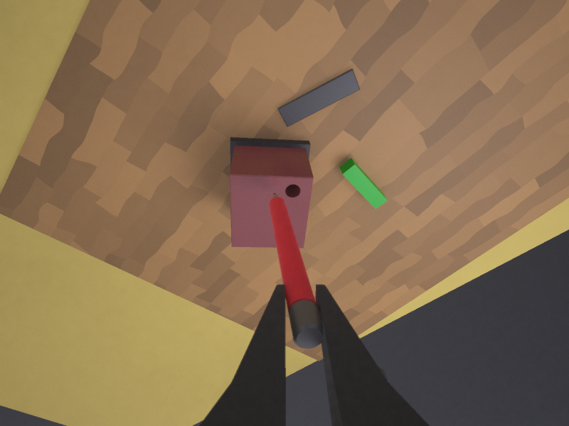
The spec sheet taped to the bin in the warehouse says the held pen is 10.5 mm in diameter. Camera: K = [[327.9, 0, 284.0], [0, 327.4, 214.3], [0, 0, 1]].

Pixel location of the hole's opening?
[292, 191]

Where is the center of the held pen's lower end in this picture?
[274, 193]

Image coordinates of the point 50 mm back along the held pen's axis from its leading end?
[281, 224]

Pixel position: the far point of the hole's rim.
[293, 197]

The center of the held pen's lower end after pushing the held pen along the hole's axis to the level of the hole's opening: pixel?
[274, 190]

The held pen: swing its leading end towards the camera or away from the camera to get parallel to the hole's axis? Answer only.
towards

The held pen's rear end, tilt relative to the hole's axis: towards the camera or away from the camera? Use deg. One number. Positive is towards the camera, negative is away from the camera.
11
